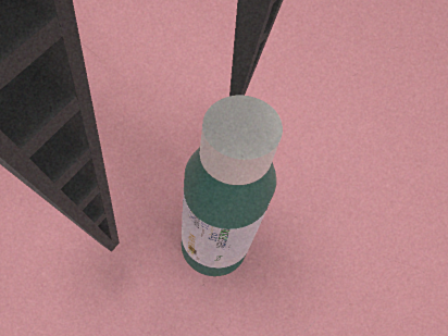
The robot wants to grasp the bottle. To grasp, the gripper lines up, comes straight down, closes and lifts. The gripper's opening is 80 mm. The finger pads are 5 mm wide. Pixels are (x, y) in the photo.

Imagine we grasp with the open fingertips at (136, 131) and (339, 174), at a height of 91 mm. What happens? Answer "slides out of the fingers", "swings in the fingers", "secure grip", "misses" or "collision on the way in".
secure grip
